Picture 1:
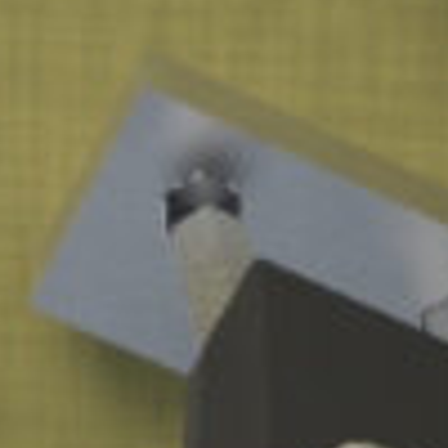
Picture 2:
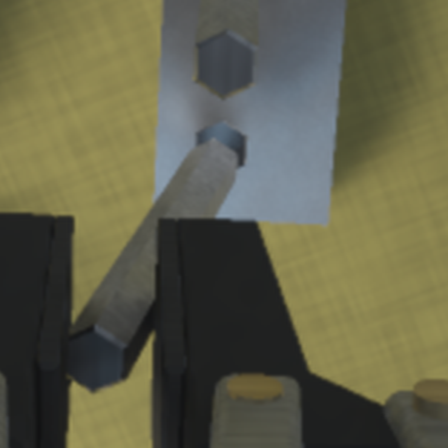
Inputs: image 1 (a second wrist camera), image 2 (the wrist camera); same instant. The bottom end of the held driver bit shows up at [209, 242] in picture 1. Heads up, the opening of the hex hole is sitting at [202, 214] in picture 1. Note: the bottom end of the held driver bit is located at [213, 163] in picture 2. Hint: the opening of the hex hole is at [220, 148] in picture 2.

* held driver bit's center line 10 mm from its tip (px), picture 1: [219, 275]
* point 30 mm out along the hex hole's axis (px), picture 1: [206, 355]
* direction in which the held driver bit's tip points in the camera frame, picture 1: [-0.12, -0.30, 0.95]
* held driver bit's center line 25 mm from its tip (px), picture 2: [181, 216]
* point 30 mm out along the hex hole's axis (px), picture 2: [217, 215]
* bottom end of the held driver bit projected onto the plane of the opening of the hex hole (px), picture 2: [214, 147]
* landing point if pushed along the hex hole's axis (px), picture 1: [207, 207]
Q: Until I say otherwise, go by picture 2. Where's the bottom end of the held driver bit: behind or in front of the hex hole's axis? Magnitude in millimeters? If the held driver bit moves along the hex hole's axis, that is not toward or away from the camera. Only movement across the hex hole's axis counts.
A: 0 mm
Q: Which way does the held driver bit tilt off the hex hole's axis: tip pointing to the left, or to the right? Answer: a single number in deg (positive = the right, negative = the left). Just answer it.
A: 8
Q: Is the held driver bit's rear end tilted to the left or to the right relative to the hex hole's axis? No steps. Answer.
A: left
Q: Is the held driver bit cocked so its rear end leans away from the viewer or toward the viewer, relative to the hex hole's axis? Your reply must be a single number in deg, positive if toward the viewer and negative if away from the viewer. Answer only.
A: 1
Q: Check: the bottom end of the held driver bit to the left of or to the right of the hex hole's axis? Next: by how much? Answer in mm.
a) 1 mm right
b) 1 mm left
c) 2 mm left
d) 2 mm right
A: b
